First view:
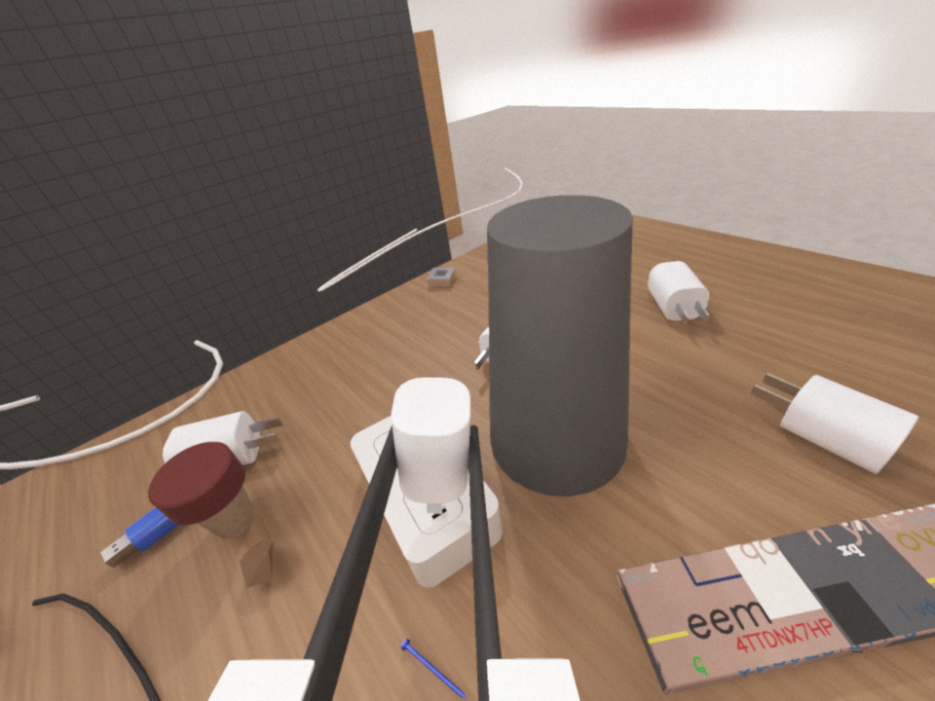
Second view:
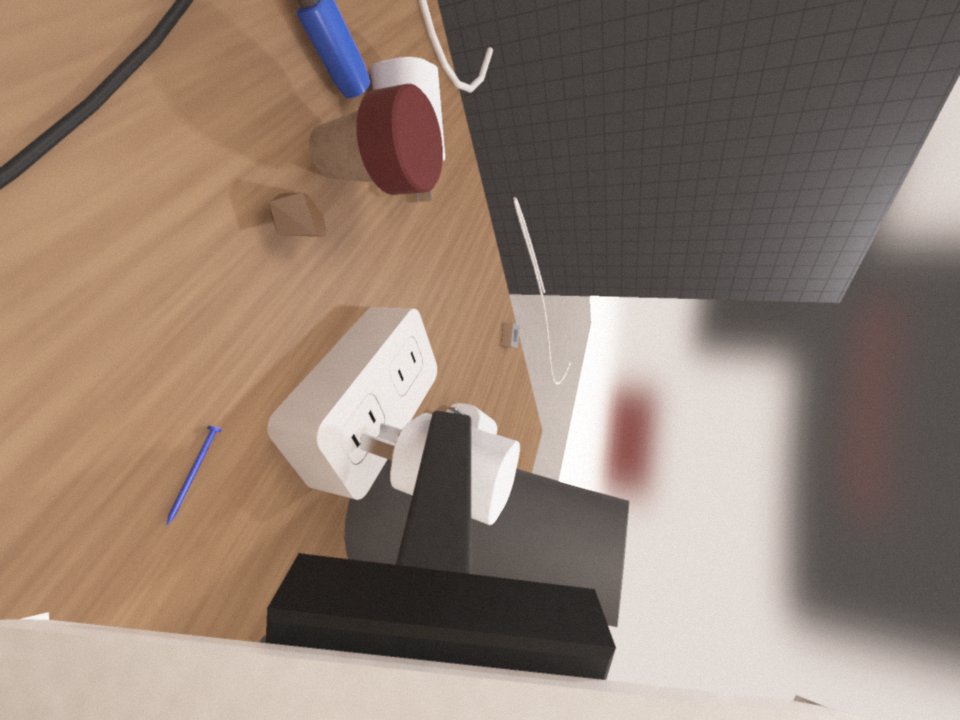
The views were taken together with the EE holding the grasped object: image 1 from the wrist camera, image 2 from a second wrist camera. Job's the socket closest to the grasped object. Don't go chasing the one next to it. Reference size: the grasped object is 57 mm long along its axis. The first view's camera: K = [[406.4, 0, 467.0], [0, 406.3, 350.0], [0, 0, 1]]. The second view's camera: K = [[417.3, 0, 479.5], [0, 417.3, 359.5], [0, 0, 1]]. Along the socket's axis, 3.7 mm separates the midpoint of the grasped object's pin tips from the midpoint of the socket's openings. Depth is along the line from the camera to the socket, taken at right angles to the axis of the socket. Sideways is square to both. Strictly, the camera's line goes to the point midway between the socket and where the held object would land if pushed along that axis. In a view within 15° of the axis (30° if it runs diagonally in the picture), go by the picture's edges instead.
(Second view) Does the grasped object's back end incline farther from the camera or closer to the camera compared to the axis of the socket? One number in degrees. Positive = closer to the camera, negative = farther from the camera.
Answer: -5
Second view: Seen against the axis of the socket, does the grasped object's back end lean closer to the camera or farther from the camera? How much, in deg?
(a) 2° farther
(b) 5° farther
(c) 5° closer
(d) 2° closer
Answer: b
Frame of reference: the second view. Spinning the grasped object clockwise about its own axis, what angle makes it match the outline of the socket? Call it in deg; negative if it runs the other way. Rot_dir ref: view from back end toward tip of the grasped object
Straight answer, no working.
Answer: -31
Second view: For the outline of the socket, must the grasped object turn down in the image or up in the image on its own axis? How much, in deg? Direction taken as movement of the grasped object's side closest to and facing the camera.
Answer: Down, 31°
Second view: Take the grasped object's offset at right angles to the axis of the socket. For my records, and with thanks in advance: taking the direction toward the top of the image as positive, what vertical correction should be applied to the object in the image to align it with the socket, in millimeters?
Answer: +2.1 mm
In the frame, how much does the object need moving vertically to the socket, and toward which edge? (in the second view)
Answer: 2.1 mm, toward the top edge
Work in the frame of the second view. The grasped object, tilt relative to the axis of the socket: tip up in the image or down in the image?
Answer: Up
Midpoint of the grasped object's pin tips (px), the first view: (435, 499)
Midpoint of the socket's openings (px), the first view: (432, 502)
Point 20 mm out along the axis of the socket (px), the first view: (423, 476)
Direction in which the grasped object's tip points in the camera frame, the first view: [-0.03, 0.80, 0.60]
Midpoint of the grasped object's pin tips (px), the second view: (370, 435)
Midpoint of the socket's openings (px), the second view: (364, 428)
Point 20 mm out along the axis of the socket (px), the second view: (406, 436)
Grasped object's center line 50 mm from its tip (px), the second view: (486, 475)
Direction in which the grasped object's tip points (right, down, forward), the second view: [-0.92, -0.23, 0.31]
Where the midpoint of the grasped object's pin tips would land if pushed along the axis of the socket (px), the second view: (363, 433)
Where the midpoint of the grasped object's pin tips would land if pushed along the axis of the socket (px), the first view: (436, 503)
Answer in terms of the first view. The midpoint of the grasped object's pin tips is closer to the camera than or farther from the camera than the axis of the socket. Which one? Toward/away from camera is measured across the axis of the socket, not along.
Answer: Closer
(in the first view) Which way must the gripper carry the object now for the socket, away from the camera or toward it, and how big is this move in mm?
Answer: Away from the camera, 1.4 mm.
